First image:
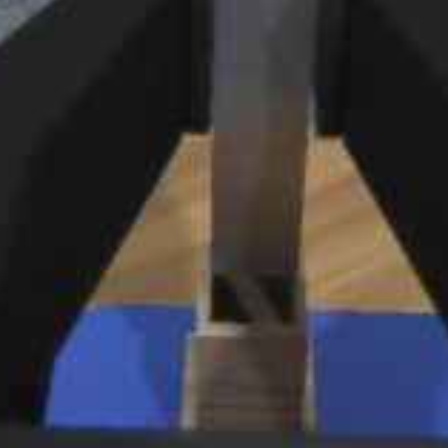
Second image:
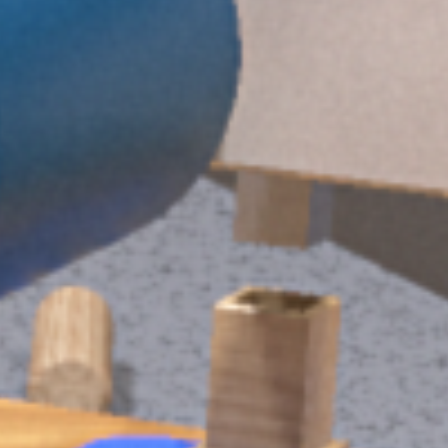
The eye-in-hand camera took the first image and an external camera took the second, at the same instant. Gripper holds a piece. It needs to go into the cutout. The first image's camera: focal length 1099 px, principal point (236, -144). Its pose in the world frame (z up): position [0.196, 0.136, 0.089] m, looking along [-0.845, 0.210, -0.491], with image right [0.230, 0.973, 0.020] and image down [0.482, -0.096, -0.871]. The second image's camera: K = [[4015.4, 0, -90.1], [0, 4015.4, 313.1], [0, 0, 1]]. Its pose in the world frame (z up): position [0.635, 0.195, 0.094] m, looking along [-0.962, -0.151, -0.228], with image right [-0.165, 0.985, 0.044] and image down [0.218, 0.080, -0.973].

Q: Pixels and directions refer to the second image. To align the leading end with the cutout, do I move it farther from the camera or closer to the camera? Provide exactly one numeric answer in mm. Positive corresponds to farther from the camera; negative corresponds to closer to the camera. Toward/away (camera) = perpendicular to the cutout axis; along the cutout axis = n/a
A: 0.0
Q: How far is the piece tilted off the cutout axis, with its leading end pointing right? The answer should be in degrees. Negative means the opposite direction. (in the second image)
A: 0
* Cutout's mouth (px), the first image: (252, 287)
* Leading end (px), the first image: (254, 240)
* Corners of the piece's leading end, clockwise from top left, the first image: (213, 206), (295, 208), (298, 276), (209, 273)
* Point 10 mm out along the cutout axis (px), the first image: (255, 231)
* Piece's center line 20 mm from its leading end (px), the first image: (259, 114)
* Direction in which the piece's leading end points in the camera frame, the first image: [-0.02, 0.87, 0.49]
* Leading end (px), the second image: (281, 239)
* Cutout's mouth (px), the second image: (278, 300)
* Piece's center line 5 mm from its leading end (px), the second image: (284, 202)
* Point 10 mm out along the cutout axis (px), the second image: (282, 227)
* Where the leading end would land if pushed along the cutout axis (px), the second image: (277, 300)
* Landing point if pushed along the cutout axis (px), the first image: (252, 287)
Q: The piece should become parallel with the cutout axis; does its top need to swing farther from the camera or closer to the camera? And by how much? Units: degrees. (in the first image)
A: 0°
